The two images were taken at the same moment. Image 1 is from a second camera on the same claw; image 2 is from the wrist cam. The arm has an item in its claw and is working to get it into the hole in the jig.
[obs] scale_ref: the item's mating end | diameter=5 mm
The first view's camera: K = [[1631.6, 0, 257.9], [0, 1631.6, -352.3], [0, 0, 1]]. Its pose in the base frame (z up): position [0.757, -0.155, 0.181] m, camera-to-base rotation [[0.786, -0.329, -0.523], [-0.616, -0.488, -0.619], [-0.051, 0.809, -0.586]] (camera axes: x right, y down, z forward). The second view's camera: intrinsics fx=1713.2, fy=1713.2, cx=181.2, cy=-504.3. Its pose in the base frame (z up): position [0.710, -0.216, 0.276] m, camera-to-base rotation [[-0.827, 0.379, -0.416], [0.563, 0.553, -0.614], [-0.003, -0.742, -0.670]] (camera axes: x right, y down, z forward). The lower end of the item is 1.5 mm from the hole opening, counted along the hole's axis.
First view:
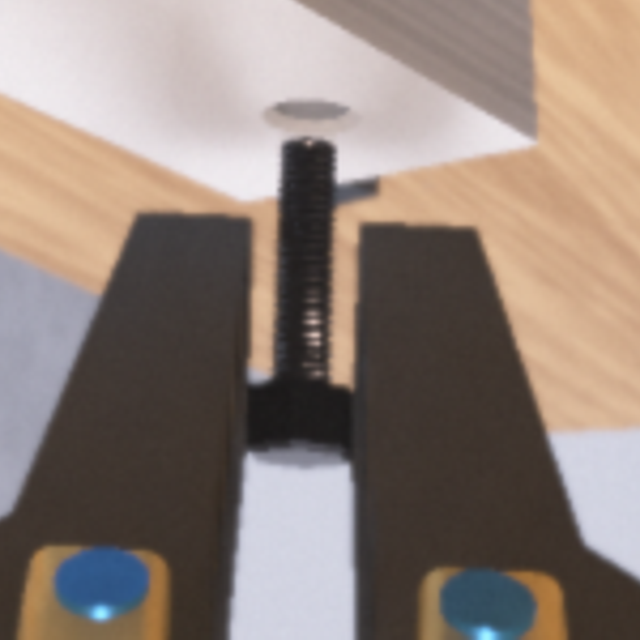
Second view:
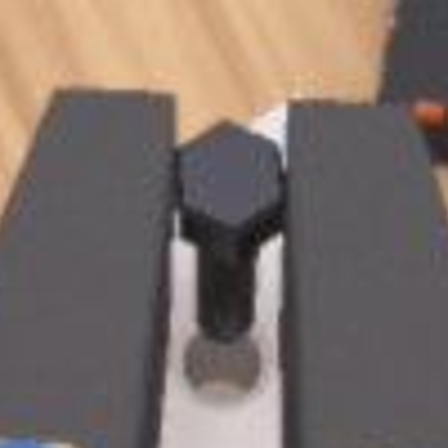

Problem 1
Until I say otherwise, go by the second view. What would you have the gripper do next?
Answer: Shift the item 2.8 mm closer to the camera. Then push it straight in.
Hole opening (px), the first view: [311, 117]
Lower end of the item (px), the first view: [308, 146]
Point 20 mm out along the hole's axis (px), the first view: [302, 376]
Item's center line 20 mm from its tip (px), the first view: [300, 404]
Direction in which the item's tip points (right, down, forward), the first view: [0.05, -0.81, 0.59]
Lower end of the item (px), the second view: [224, 314]
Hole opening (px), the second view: [222, 357]
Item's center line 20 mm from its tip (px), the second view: [228, 198]
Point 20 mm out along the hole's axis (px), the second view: [225, 245]
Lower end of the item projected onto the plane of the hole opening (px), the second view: [224, 322]
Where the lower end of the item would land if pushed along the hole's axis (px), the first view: [309, 129]
